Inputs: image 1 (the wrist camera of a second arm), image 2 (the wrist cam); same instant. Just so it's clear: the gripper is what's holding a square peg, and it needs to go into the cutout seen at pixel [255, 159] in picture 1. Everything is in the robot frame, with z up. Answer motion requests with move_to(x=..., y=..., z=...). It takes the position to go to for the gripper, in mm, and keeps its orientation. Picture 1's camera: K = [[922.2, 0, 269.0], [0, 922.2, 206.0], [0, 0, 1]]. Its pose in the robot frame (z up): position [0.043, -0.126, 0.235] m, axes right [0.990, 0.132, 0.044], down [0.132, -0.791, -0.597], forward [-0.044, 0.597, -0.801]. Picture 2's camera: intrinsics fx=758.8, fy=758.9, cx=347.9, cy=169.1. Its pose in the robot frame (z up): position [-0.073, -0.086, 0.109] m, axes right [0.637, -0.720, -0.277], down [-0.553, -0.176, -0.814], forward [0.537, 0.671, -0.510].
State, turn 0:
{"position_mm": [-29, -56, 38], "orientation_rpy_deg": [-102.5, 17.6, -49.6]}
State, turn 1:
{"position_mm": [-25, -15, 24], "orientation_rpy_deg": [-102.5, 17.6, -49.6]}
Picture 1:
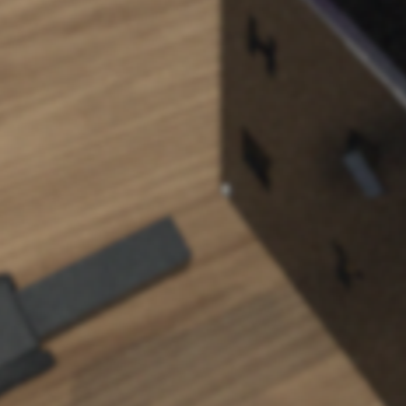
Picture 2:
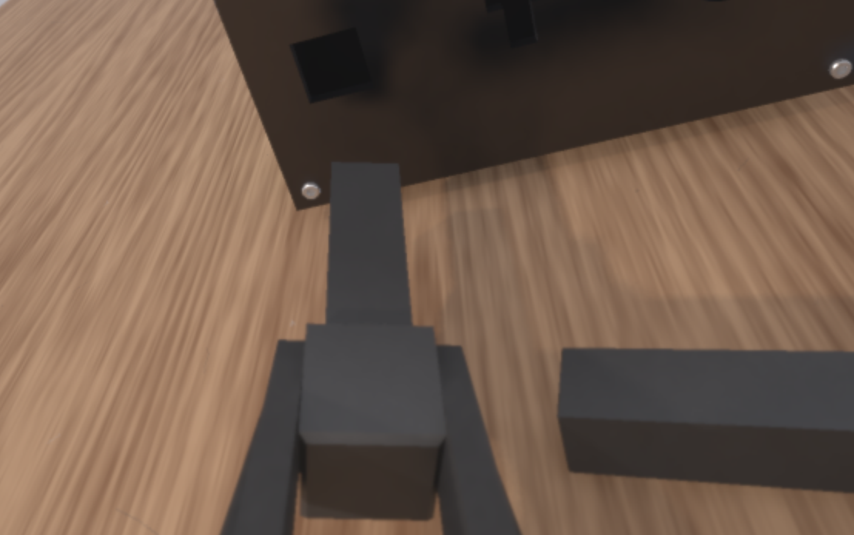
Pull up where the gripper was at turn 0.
[-29, -56, 38]

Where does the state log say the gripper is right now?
[-25, -15, 24]
